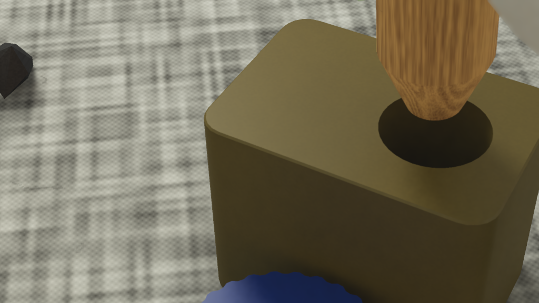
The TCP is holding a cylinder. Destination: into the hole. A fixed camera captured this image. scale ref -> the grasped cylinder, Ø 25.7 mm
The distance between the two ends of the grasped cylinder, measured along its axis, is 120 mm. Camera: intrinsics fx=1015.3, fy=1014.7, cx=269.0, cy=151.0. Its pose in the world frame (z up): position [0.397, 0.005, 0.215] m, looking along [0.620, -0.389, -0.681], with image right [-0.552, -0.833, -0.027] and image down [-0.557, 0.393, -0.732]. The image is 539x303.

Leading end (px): (434, 101)
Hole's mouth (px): (435, 128)
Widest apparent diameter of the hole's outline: 115 px
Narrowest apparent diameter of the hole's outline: 75 px
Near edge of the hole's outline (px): (431, 167)
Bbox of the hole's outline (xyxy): [378, 92, 493, 167]
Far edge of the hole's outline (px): (439, 92)
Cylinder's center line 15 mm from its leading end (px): (435, 49)
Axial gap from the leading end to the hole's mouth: 6.3 mm
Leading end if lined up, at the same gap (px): (437, 107)
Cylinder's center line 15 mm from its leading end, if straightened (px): (440, 49)
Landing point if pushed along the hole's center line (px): (432, 122)
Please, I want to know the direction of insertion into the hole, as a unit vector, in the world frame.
[0.00, 0.00, -1.00]
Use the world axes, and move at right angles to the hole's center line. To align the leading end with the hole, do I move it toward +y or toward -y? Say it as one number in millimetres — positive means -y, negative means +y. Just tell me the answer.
-0.8
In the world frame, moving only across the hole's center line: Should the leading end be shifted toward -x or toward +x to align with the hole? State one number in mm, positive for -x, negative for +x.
2.1
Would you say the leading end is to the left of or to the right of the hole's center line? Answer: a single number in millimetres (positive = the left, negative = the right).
0.9
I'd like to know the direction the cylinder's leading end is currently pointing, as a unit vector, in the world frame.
[-0.03, -0.05, -1.00]
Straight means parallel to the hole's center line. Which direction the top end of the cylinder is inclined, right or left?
It is inclined to the left.
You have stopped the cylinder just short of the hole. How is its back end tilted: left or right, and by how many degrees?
Left, 3°
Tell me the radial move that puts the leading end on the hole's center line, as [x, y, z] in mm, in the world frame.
[-2.1, 0.8, 0.0]
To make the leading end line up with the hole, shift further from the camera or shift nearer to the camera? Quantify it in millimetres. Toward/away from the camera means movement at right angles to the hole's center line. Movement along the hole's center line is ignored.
2.0 mm nearer
